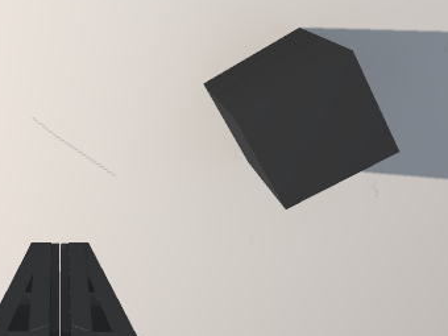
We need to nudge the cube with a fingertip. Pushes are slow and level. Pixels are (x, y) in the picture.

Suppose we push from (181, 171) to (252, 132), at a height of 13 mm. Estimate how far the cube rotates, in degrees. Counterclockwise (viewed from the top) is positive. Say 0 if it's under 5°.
0
